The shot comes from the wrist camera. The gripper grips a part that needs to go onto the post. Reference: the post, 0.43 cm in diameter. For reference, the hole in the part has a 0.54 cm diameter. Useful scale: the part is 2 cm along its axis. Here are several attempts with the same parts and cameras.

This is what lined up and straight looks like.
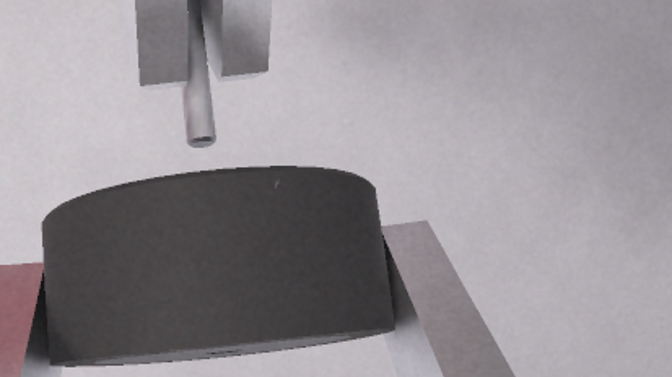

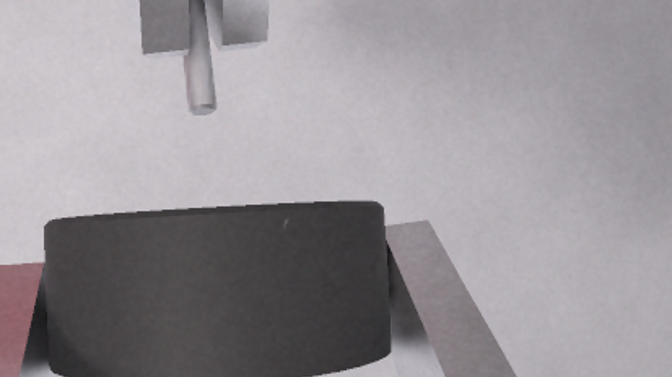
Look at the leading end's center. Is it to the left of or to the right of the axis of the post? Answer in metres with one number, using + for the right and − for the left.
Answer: -0.0001
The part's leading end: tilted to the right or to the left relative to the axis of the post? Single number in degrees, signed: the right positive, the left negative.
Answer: 3
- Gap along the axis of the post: 0.0158 m

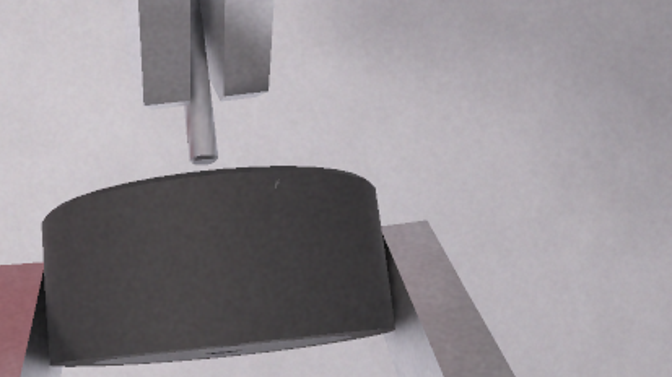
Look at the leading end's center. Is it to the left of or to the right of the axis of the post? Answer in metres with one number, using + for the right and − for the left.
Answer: -0.0001
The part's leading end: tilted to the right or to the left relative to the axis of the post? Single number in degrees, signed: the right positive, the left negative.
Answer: 0
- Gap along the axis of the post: 0.0080 m

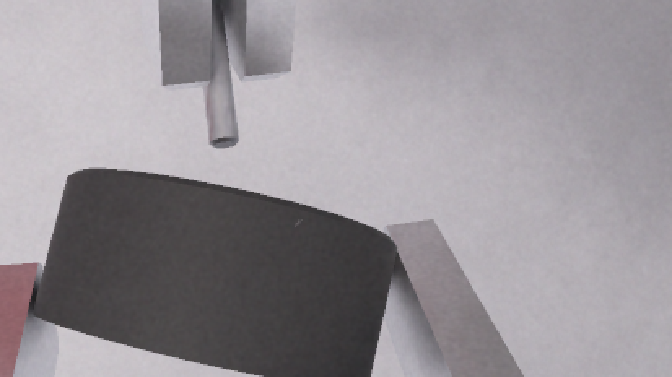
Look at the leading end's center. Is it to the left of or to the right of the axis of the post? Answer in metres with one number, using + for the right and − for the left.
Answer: 0.0000
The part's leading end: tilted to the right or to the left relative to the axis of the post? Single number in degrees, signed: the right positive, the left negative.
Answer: 19
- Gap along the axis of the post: 0.0097 m

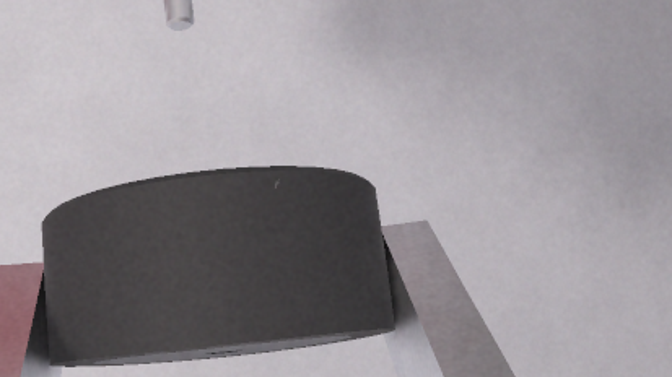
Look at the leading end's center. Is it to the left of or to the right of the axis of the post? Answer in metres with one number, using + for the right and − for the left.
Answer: 0.0012
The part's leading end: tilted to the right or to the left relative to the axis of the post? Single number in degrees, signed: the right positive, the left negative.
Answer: 0
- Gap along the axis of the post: 0.0279 m

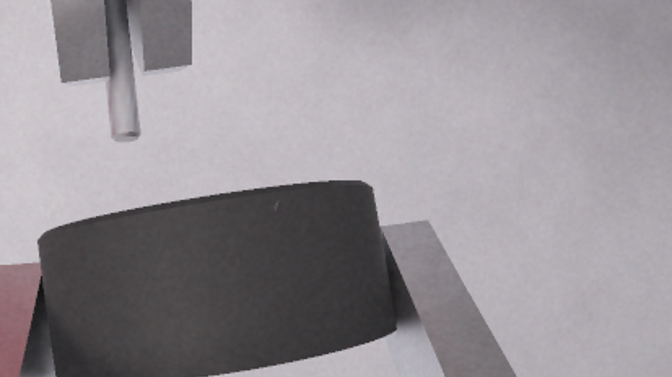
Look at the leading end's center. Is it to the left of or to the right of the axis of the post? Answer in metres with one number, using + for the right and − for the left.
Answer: 0.0097
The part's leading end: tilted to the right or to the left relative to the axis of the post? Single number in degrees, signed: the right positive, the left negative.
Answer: -2
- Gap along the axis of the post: 0.0120 m

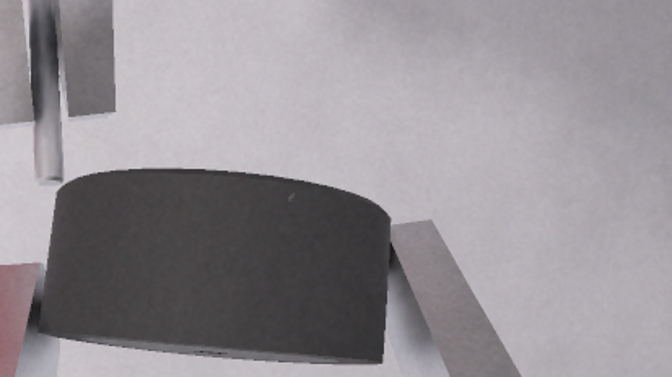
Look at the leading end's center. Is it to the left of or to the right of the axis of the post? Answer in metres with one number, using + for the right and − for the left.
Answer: 0.0242
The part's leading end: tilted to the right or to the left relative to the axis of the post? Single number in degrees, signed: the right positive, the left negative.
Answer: 11
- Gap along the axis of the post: 0.0066 m

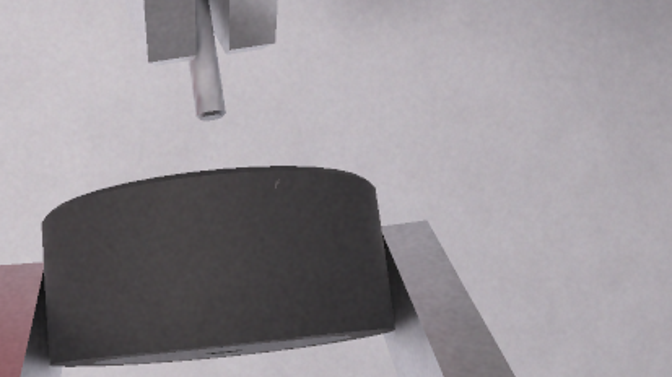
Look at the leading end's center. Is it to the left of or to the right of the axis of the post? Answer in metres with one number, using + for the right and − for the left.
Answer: -0.0022
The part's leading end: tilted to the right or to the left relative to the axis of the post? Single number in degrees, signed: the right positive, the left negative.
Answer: 2
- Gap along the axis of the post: 0.0131 m
